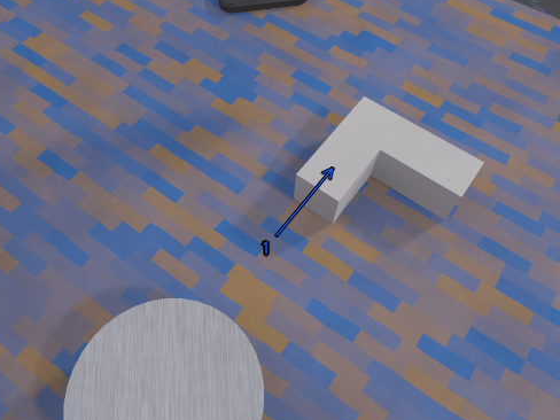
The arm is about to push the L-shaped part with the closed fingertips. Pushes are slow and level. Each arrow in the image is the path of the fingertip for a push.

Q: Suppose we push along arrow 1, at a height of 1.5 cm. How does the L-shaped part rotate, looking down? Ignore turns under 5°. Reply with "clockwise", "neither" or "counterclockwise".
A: clockwise
